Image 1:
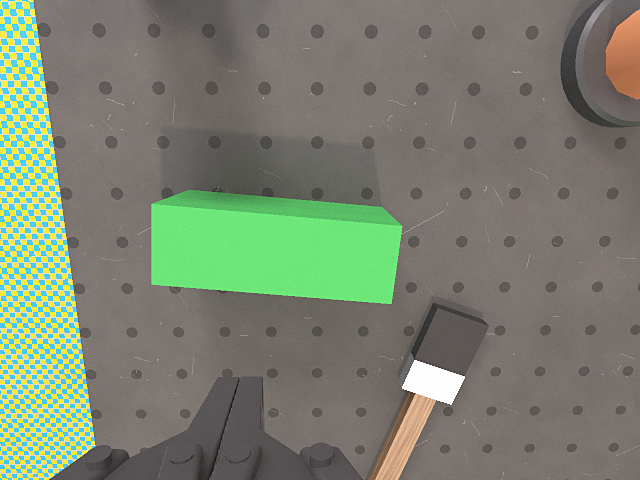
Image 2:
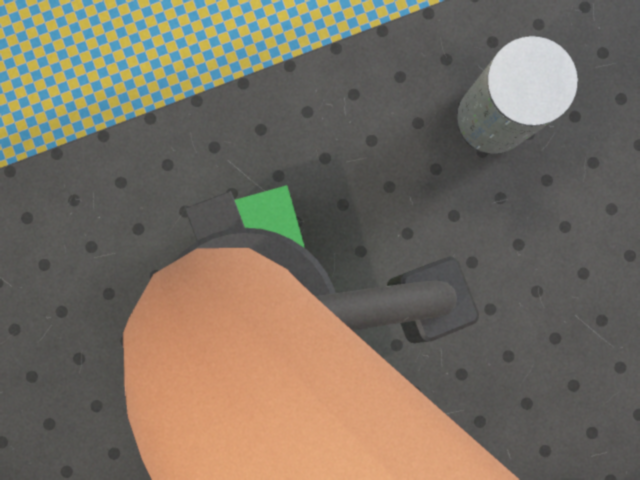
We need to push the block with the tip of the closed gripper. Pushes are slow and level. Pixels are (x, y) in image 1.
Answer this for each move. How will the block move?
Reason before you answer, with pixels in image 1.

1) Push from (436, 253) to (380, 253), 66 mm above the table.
Center of mass: (280, 241)
The line of the push goes through the center of mass.
That leaves almost no lever to turn it.
Answer: It slides along with almost no turn.
